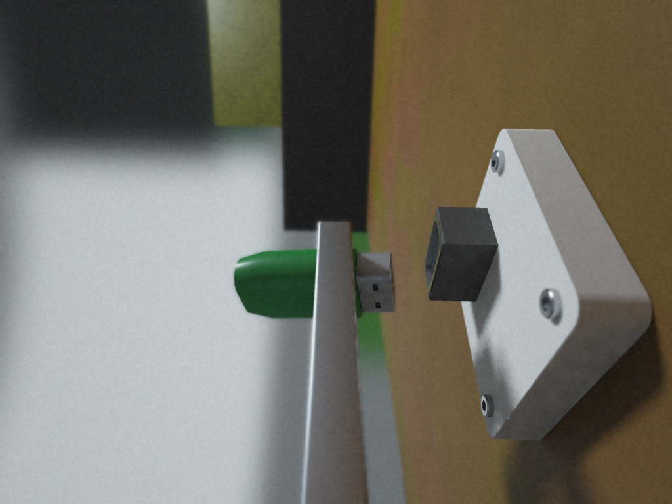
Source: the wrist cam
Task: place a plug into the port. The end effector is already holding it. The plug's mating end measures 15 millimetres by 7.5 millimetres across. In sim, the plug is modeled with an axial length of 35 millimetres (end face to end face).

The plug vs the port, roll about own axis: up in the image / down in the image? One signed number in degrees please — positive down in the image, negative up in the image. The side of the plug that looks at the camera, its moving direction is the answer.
1

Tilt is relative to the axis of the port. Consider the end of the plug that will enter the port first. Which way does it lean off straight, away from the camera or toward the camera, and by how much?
Toward the camera, 9°

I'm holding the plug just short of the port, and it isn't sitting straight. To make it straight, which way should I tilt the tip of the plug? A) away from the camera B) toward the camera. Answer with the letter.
A

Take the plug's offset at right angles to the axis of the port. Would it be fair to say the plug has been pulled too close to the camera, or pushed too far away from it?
pushed

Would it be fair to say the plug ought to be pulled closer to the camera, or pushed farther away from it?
pulled

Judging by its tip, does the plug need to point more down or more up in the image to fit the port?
down
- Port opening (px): x=432, y=254
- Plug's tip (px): x=393, y=283
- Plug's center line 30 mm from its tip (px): x=267, y=285
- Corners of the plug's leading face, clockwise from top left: x=391, y=248, x=395, y=289, x=395, y=315, x=390, y=275
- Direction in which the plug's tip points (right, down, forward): [0.98, -0.03, -0.19]
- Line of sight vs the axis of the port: 79°
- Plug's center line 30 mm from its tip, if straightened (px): x=261, y=279
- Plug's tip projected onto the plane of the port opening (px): x=429, y=284
